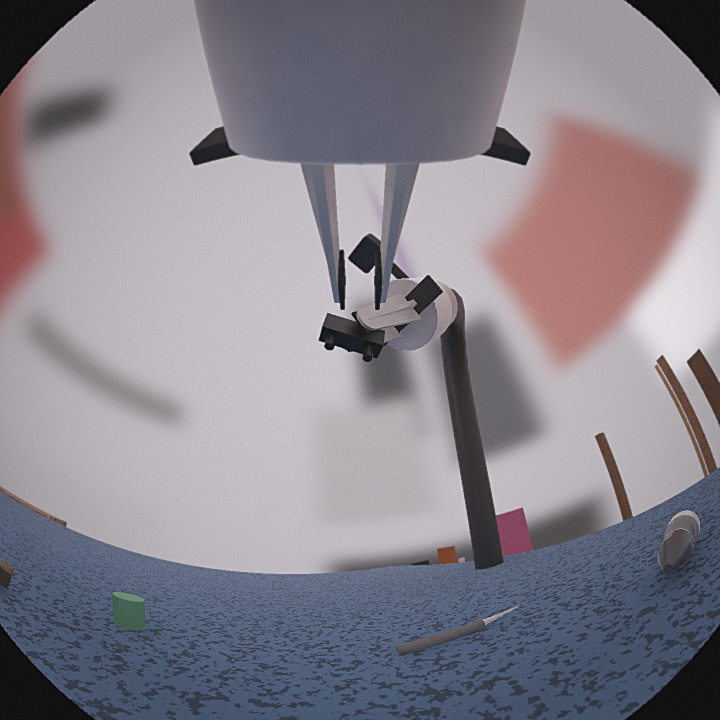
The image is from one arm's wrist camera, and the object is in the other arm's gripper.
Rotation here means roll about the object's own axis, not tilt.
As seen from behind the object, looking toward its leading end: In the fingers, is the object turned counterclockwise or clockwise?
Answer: clockwise
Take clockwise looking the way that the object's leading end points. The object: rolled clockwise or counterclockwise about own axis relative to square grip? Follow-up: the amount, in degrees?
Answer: clockwise, 18 degrees
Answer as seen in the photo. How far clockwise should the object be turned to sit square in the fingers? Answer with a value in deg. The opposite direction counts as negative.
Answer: +18
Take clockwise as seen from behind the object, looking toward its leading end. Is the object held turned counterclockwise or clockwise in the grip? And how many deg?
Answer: clockwise, 18 degrees
